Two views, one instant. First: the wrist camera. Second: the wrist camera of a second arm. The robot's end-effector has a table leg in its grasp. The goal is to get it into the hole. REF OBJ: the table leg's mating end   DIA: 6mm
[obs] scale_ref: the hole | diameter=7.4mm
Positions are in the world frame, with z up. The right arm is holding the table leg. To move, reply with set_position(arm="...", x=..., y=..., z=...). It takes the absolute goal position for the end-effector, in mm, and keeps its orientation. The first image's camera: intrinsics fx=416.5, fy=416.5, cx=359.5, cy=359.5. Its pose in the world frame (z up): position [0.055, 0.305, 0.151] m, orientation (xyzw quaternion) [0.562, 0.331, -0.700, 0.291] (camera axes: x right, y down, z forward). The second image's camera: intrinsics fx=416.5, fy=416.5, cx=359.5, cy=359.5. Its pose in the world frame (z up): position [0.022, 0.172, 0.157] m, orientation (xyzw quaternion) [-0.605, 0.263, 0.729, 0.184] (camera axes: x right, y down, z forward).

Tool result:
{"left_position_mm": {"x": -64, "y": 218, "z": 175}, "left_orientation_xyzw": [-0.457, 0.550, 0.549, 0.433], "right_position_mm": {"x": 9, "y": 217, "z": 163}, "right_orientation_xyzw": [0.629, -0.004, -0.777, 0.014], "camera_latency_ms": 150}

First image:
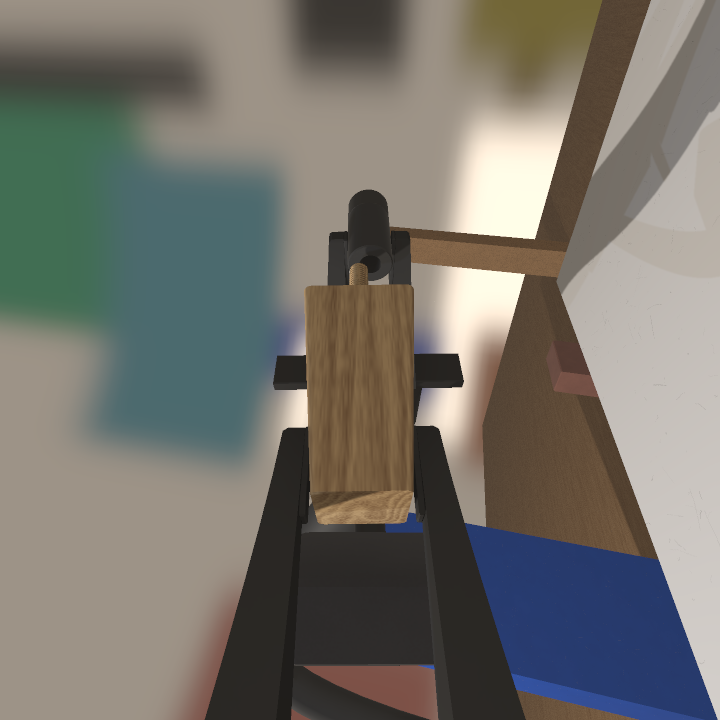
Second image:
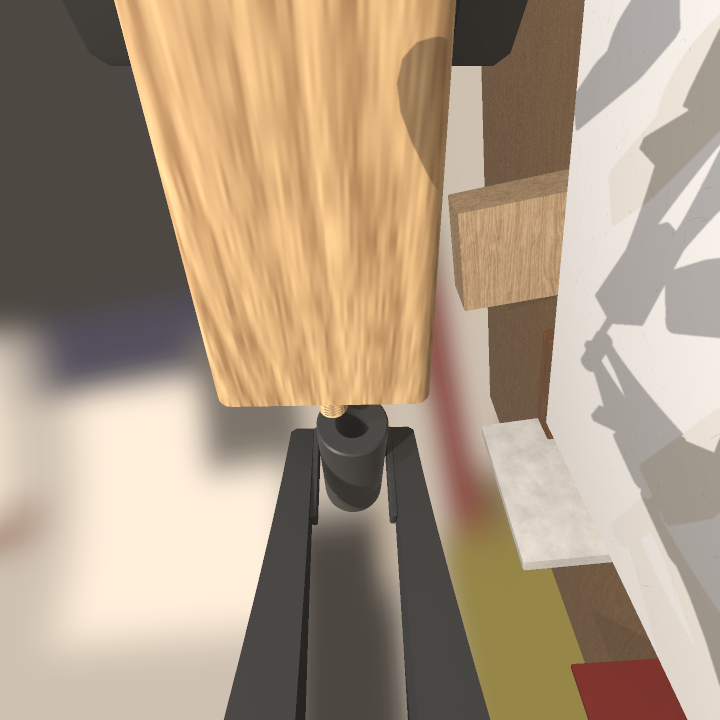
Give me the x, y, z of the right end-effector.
{"x": 9, "y": 217, "z": 163}
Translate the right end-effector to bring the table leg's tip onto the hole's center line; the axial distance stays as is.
set_position(arm="right", x=8, y=216, z=159)
